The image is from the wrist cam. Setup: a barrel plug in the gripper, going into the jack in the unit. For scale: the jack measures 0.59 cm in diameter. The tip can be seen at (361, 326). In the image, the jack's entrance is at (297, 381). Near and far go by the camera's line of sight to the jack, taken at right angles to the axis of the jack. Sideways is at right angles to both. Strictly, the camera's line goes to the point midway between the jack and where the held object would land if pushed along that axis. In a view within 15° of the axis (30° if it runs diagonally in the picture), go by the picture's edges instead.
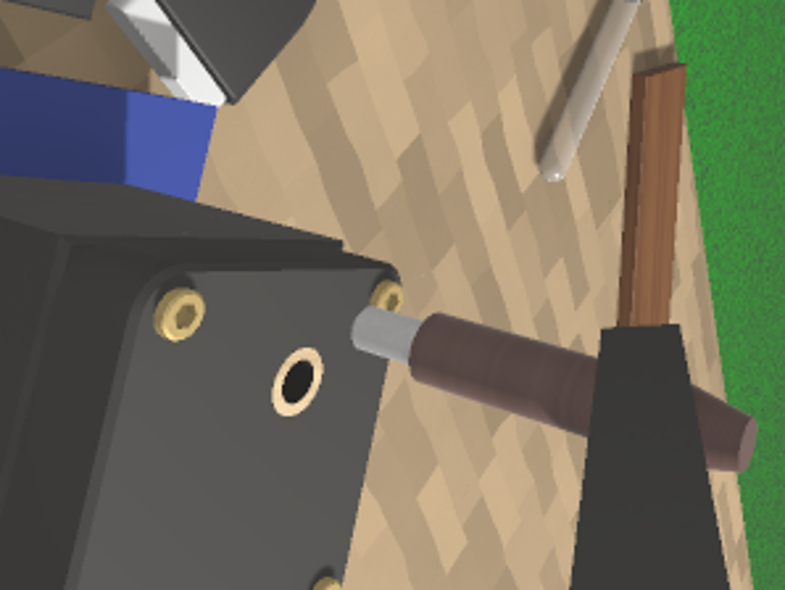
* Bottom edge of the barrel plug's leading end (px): (355, 340)
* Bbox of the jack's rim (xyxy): [281, 359, 313, 404]
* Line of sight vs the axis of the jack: 51°
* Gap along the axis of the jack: 10.7 mm
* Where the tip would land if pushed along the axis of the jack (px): (299, 306)

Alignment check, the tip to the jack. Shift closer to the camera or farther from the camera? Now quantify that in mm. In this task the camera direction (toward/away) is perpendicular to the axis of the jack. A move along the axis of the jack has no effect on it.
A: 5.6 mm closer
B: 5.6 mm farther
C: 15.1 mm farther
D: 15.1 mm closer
B

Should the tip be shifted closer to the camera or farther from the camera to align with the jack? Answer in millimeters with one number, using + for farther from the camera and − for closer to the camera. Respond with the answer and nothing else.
5.6
